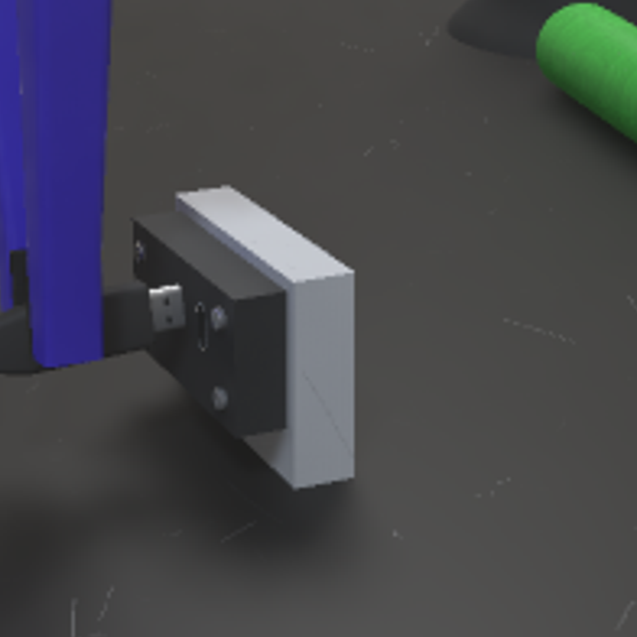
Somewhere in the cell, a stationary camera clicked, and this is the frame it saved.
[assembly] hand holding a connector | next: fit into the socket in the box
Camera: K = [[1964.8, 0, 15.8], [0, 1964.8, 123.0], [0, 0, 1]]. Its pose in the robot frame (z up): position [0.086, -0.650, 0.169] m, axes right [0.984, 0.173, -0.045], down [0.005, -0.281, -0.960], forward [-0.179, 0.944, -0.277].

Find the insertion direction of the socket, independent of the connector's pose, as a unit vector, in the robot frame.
[0.88, 0.47, 0.00]
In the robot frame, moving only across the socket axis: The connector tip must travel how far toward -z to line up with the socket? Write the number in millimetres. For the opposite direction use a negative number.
2.2
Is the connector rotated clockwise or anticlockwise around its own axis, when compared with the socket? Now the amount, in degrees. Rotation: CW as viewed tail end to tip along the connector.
Hard to tell from this view: probably between 22° clockwise and 13° anticlockwise. I'd look again from closer, or from another side.
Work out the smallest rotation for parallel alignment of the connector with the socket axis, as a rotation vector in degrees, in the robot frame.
[-1, 3, 0]
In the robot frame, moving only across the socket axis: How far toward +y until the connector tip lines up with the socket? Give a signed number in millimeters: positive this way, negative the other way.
-5.5
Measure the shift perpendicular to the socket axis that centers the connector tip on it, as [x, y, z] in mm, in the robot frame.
[2.9, -5.5, -2.2]
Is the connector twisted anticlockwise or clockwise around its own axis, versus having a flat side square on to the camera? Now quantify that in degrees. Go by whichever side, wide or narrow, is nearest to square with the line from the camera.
Unclear from this view: probably between 36° clockwise and 1° clockwise. I'd look again from closer, or from another side.
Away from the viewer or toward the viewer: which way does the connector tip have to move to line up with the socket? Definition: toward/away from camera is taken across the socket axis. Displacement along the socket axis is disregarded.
Toward
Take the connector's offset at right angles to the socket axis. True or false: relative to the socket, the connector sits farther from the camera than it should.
True
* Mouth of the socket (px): [201, 326]
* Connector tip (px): [182, 305]
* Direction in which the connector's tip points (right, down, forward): [0.95, -0.18, 0.26]
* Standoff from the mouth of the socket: 1.3 mm
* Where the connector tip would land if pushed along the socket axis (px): [188, 304]
